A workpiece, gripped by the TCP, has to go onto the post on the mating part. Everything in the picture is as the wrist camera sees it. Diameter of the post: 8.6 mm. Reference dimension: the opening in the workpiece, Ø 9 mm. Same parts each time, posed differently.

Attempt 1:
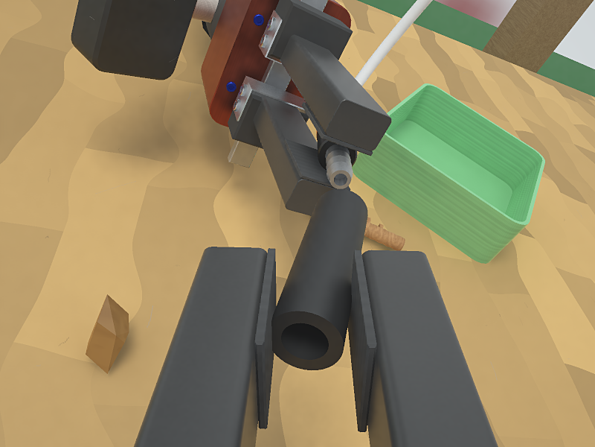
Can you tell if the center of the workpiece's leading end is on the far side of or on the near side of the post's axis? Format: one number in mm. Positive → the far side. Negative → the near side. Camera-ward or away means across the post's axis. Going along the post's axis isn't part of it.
-1.6
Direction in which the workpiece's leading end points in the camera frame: [0.22, -0.49, 0.84]

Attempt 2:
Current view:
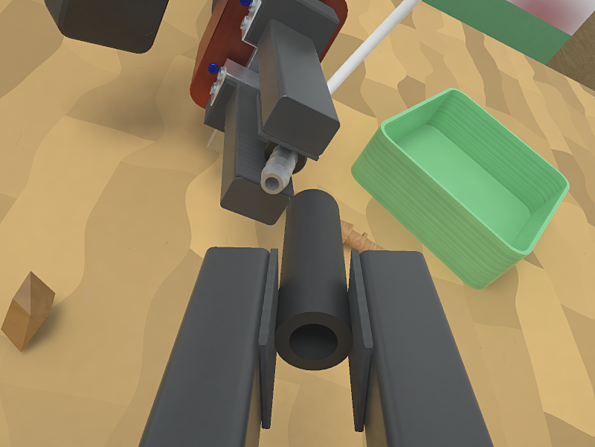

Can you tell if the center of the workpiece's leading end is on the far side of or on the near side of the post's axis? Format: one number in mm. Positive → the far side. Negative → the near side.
0.0
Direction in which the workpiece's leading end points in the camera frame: [0.03, -0.49, 0.87]

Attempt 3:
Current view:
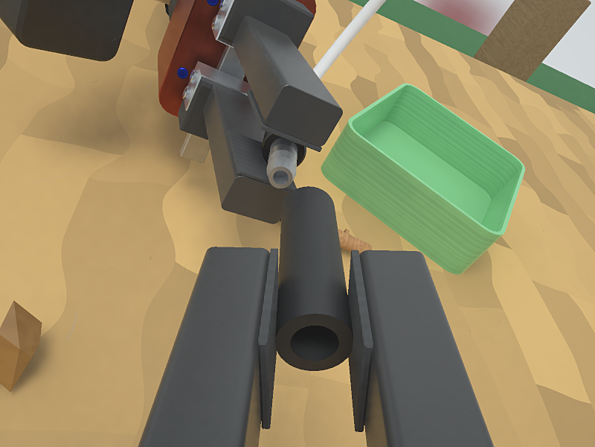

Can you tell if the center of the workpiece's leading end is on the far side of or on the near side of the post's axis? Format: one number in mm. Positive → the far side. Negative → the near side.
7.1
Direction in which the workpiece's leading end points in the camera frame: [0.00, -0.51, 0.86]

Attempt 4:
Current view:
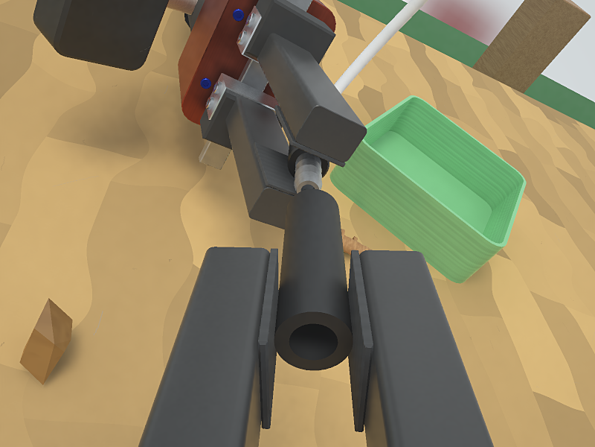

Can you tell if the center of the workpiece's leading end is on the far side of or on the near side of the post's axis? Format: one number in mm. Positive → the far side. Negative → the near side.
1.0
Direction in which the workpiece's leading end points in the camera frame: [0.03, -0.49, 0.87]

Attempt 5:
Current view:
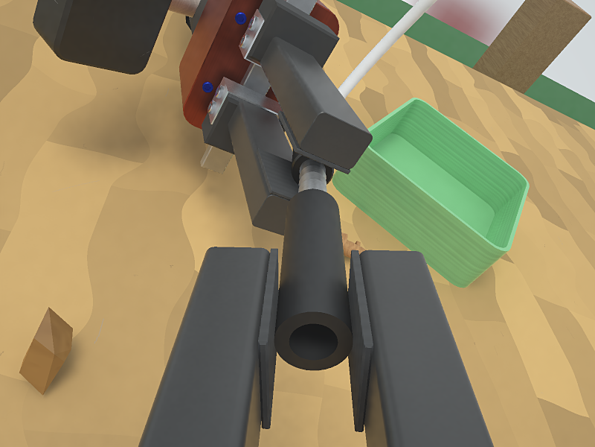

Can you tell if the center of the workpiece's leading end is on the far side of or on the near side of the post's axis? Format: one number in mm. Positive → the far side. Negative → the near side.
0.0
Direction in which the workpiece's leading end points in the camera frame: [0.03, -0.49, 0.87]

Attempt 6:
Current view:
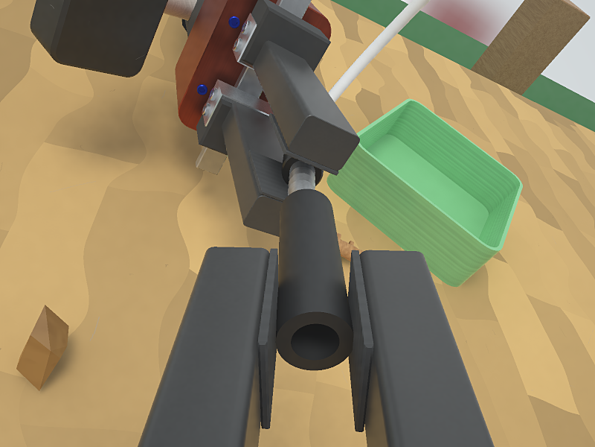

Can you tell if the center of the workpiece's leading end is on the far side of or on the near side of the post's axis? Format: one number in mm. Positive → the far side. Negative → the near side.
-2.0
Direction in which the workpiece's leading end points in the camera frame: [-0.01, -0.49, 0.87]

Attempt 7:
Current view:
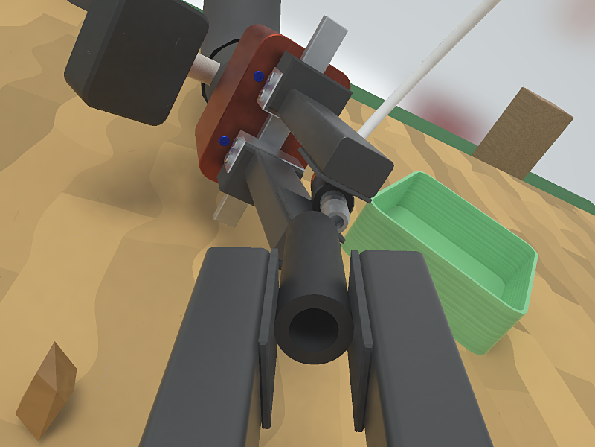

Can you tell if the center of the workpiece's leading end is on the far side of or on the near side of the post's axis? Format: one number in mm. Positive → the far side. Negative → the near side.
1.8
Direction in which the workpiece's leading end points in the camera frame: [0.03, -0.31, 0.95]

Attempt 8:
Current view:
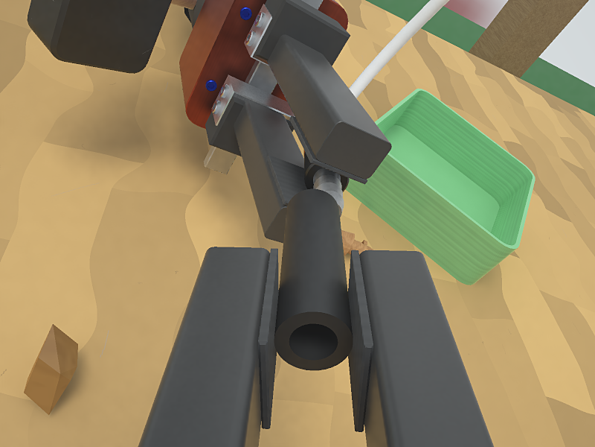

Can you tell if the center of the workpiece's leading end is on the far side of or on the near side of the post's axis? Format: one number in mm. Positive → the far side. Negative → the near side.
-0.6
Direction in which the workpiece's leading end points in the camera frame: [0.03, -0.49, 0.87]
